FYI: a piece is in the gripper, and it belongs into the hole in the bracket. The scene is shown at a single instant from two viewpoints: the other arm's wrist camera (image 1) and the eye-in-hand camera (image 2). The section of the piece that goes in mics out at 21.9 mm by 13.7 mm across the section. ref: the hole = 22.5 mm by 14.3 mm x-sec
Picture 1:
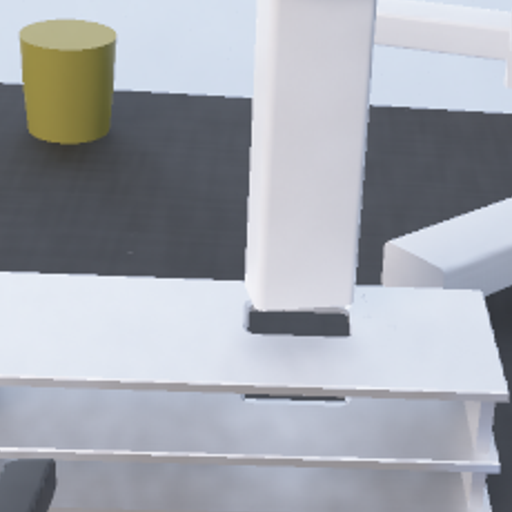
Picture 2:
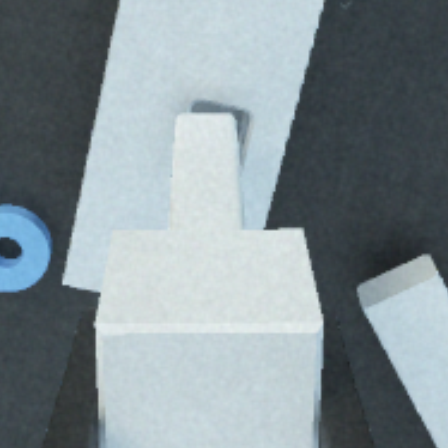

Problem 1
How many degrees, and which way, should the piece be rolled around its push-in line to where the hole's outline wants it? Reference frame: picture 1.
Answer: 13° clockwise.
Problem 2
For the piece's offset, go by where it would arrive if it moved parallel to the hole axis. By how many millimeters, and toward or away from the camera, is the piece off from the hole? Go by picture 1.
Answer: 1.7 mm toward the camera.
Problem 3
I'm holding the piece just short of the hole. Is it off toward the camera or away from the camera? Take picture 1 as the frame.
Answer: It's off toward the camera.
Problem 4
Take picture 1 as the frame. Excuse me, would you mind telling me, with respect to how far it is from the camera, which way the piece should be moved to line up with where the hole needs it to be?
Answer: Farther from the camera
